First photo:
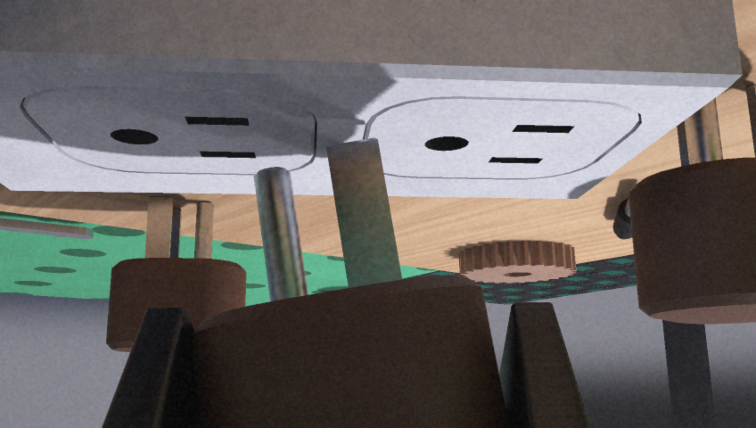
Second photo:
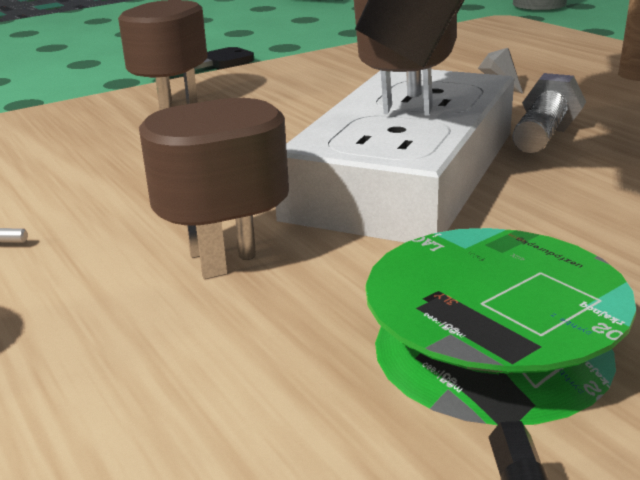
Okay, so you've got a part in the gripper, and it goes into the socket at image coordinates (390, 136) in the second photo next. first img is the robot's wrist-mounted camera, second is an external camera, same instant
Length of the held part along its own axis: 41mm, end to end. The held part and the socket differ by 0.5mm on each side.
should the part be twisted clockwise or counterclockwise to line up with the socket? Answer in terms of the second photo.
clockwise
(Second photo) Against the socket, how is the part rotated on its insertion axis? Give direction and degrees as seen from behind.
Anticlockwise 7°
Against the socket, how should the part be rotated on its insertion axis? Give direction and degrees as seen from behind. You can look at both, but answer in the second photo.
Clockwise 7°
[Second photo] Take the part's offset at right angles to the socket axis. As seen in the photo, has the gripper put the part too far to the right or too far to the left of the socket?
It has put it too far to the right.
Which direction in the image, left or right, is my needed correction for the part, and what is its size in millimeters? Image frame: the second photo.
Left, 6.3 mm
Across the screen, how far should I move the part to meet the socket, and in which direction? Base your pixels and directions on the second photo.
6.3 mm to the left
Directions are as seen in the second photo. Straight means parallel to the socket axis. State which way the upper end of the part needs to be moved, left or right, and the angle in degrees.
Right, 3 degrees
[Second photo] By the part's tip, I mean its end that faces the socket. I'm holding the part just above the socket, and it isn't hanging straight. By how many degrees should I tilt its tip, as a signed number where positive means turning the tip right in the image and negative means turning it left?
-3°
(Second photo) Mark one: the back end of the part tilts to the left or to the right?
left
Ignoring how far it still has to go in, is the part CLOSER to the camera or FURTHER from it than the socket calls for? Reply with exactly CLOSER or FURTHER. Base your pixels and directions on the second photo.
FURTHER
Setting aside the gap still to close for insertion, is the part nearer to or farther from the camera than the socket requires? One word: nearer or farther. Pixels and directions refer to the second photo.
farther
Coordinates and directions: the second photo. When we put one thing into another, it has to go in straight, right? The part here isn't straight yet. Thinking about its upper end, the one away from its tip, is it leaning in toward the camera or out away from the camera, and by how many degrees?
In toward the camera, 8 degrees.
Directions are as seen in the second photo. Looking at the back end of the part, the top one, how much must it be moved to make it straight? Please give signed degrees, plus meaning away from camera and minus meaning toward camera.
+8°
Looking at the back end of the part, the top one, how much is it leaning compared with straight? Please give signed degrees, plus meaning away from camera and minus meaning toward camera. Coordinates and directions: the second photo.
-8°
